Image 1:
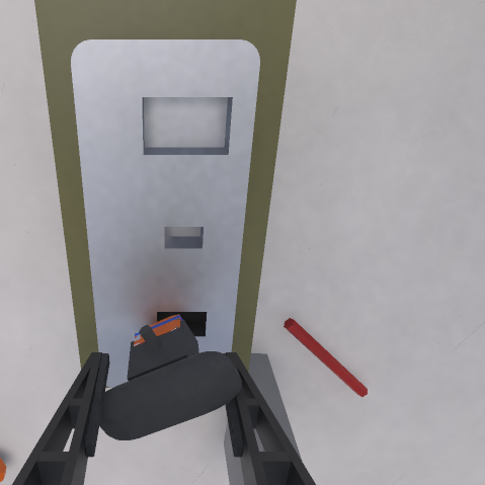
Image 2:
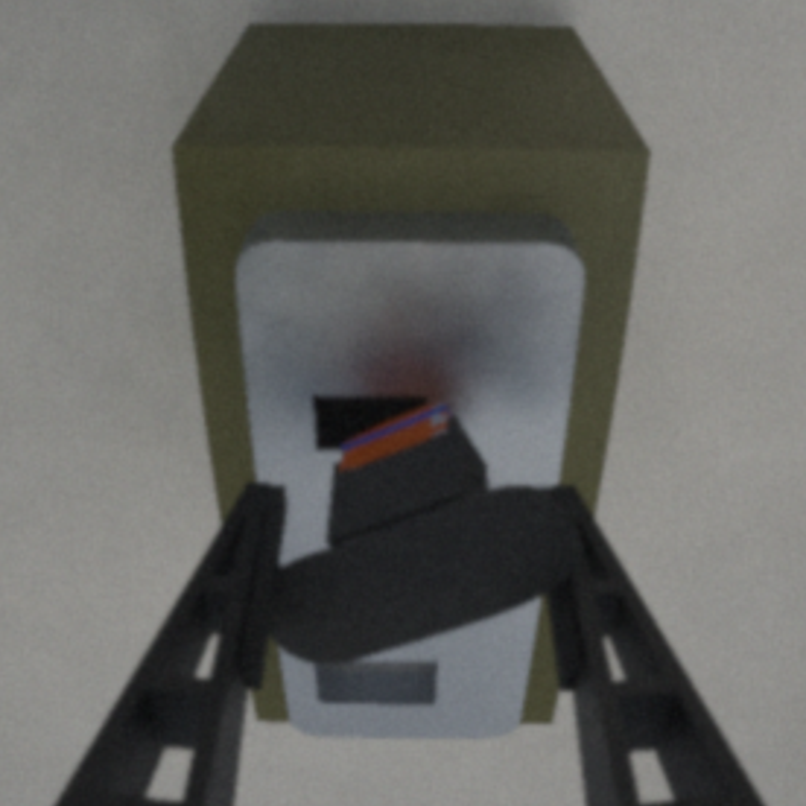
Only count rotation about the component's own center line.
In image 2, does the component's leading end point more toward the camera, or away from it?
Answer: Away
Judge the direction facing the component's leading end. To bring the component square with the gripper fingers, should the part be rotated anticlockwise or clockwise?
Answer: Anticlockwise
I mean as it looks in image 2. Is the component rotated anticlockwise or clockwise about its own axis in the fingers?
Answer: Anticlockwise
